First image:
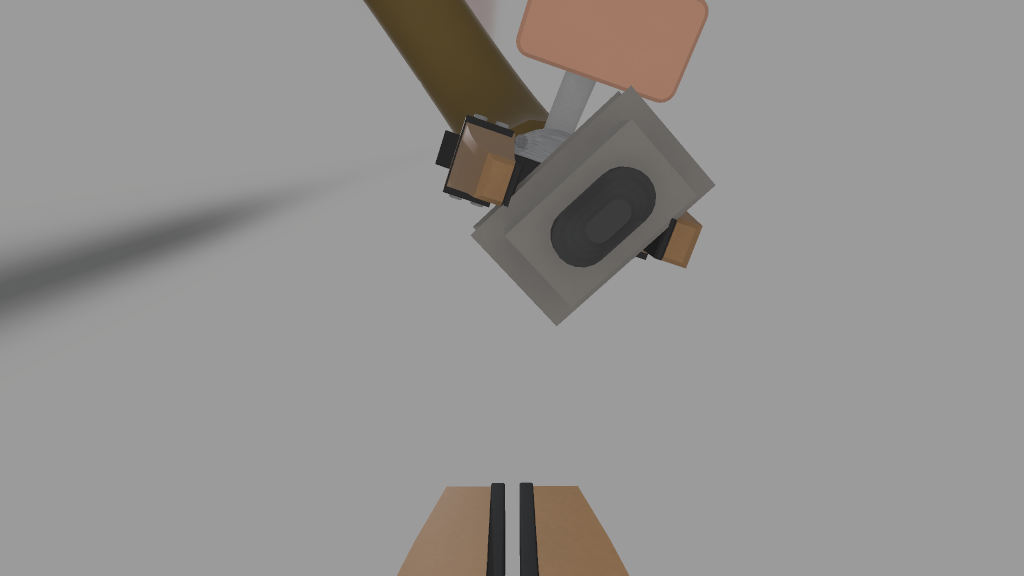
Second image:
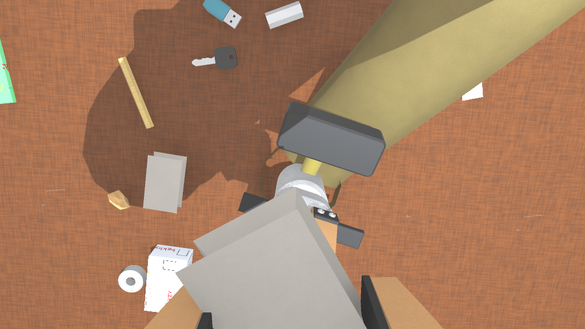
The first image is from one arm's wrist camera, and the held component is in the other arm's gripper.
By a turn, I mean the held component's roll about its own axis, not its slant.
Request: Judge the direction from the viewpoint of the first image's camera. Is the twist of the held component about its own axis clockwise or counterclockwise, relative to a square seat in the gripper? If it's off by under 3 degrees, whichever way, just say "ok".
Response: clockwise
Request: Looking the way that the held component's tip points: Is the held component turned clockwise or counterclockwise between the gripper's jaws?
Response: counterclockwise
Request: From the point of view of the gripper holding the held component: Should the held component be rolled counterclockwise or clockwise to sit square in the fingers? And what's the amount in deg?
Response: clockwise, 29 degrees
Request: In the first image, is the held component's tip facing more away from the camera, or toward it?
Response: toward
